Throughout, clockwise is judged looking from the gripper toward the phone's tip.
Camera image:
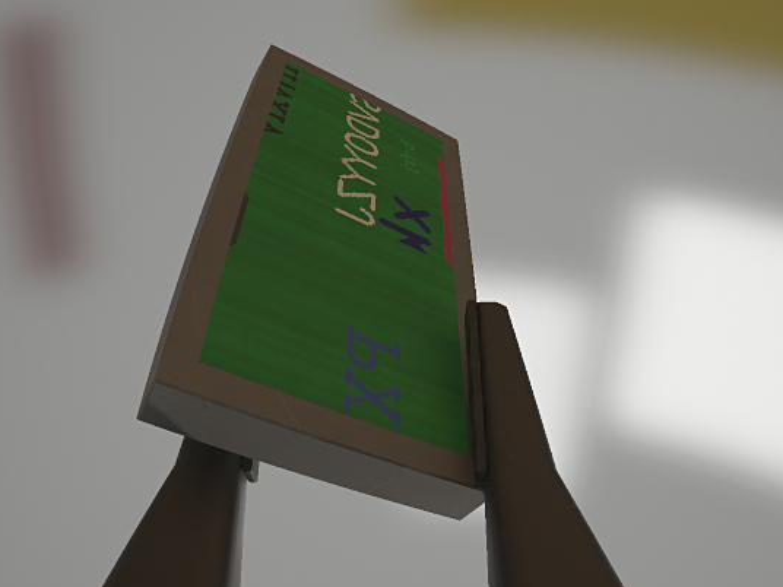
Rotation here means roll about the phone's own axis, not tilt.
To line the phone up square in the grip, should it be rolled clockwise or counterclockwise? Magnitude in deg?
30° counterclockwise
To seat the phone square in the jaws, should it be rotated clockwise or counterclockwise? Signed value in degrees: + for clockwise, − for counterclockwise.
-30
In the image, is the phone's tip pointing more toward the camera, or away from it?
away
